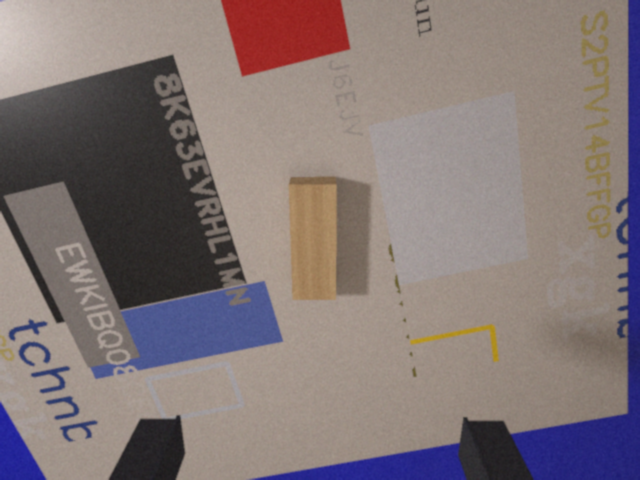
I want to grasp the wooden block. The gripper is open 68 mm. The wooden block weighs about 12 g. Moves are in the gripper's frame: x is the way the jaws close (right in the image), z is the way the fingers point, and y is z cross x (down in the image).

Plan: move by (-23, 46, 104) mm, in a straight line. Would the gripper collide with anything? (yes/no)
no
